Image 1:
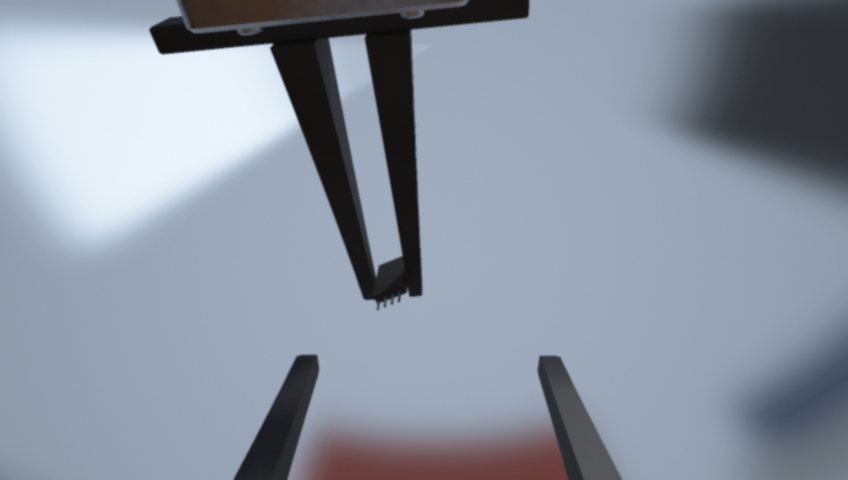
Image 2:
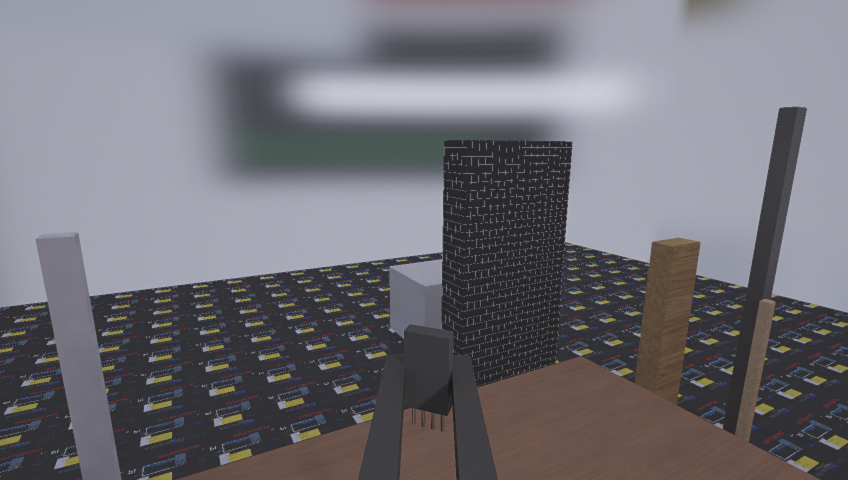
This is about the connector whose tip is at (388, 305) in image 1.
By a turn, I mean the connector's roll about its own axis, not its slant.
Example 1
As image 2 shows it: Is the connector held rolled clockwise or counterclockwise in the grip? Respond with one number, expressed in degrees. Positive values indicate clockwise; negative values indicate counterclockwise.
19
